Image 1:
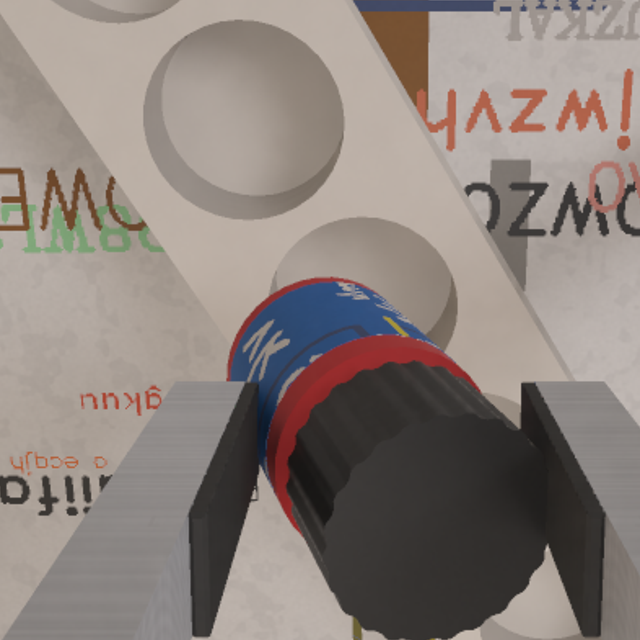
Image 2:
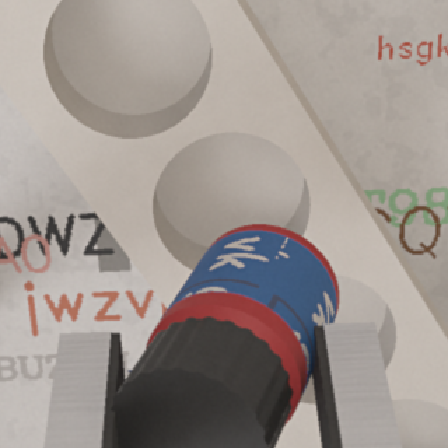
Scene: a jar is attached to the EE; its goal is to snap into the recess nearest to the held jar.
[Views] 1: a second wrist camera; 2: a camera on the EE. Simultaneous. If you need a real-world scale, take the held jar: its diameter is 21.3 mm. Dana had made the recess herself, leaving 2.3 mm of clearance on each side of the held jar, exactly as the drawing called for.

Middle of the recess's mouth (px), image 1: (363, 308)
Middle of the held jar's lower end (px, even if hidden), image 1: (315, 361)
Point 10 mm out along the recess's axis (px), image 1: (362, 337)
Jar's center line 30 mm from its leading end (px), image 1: (404, 478)
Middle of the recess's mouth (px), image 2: (231, 208)
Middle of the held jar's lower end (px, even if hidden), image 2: (271, 283)
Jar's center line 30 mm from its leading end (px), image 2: (210, 395)
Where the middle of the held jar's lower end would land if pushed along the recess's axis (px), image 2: (263, 221)
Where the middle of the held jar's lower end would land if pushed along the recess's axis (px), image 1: (324, 290)

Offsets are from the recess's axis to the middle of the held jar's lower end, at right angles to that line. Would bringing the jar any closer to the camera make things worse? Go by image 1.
Yes

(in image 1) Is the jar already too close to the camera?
Yes

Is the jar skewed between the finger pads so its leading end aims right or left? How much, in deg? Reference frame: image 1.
Left, 18°

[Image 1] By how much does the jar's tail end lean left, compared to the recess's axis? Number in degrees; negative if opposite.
-18

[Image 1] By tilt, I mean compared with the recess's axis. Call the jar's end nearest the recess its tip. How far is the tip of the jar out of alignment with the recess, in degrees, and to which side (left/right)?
18 degrees, left

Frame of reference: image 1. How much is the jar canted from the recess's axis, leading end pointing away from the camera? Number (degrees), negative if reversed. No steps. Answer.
5

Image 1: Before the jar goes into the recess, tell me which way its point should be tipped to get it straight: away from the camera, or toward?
Toward
